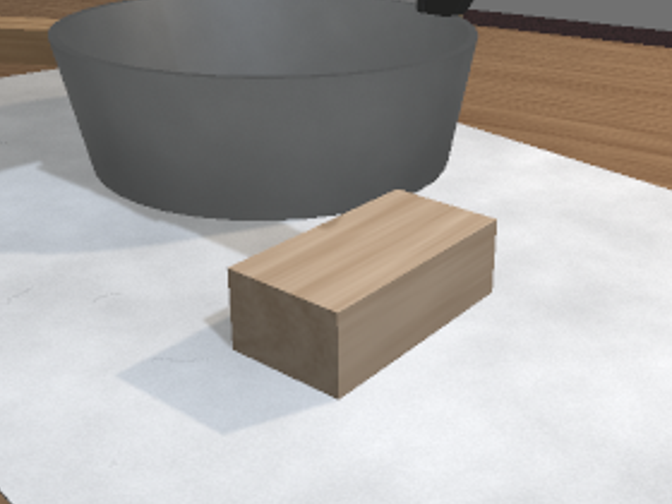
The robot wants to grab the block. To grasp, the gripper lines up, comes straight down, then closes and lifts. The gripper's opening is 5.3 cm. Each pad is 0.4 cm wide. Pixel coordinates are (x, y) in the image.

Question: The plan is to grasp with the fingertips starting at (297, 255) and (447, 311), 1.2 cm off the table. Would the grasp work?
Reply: Yes
